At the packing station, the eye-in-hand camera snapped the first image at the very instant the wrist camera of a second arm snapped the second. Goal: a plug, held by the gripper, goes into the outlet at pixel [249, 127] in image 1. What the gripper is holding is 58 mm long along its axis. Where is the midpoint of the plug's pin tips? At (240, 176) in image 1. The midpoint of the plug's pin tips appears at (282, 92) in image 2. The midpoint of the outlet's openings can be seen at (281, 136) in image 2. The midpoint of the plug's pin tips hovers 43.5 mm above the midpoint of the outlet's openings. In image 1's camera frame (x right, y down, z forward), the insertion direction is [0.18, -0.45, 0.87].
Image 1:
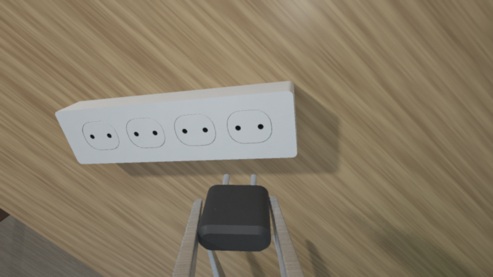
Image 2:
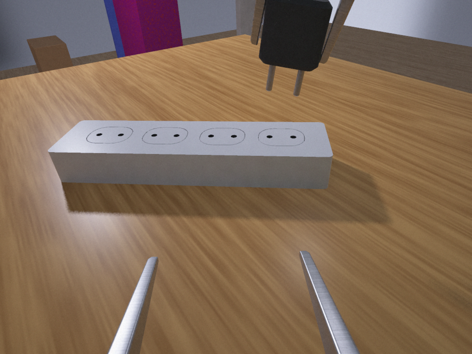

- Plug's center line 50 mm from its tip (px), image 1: (234, 230)
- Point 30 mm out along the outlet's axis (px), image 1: (242, 144)
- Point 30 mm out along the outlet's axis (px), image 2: (283, 101)
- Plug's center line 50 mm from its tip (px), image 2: (297, 11)
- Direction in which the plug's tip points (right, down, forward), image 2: [-0.10, 0.79, 0.60]
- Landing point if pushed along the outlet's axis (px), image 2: (279, 148)
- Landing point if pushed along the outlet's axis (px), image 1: (250, 146)
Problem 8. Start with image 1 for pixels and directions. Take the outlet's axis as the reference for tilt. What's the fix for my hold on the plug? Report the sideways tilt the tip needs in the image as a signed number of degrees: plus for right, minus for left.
8°
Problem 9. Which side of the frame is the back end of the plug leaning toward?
Right
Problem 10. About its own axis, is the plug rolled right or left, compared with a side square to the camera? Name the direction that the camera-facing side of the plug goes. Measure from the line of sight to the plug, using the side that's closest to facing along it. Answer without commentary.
Left
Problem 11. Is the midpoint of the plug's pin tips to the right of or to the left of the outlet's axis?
Right
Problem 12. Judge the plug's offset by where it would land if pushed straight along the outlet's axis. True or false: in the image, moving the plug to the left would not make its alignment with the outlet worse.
True
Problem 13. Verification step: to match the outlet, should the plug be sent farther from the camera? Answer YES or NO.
NO
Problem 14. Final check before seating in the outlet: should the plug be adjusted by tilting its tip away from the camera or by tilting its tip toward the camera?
It should be adjusted by tilting its tip 2° toward the camera.
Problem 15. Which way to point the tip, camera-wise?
Toward the camera.
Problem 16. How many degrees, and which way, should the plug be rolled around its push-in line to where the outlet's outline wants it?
8° counterclockwise.
